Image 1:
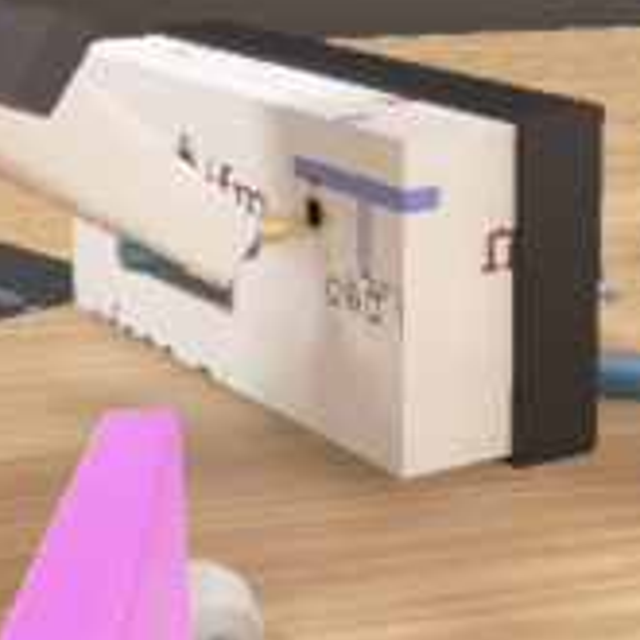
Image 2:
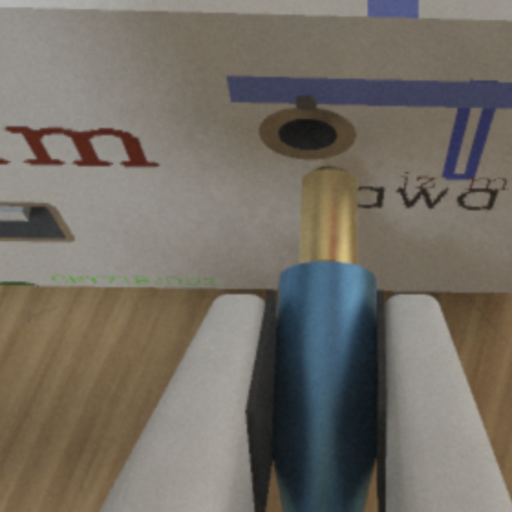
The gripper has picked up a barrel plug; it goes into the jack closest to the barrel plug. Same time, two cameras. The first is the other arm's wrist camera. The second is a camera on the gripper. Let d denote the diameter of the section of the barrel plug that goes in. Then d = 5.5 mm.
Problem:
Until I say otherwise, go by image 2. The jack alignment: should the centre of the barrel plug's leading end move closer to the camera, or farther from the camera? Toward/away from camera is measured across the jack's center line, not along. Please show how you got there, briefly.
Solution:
Image 2: leading end at (329, 175), jack at (307, 134)
Image 1: leading end at (302, 224), jack at (314, 212)
Let g be the gap along the axis, d the offset away from image 2's camera, and s the offset to the right in image 2
s ≈ 2.3 mm
In image 2 it looks 3.9 mm out along the axis: 0.85 g + 0.53 d - 0.01 s = 3.9
In image 1 it looks 1.6 mm across the axis (down is positive): 0.96 d + 0.29 s = 1.6
Solving: g = 4.0 mm, d = 1.0 mm
Answer: Closer

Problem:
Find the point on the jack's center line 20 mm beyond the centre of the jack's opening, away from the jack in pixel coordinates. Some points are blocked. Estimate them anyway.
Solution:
(301, 326)

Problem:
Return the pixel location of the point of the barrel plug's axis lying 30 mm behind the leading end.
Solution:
(323, 487)

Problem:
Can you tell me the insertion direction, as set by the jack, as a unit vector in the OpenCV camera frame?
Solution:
[0.00, -0.93, 0.38]

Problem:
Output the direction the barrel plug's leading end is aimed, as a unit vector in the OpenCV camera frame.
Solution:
[0.00, -0.93, 0.36]

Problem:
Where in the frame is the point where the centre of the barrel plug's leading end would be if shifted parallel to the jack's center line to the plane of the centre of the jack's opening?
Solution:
(330, 140)

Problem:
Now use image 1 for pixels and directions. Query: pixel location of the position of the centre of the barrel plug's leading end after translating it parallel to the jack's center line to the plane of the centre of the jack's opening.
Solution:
(321, 221)

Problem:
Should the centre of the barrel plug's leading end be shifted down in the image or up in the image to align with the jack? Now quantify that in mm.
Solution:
Up, 1.6 mm
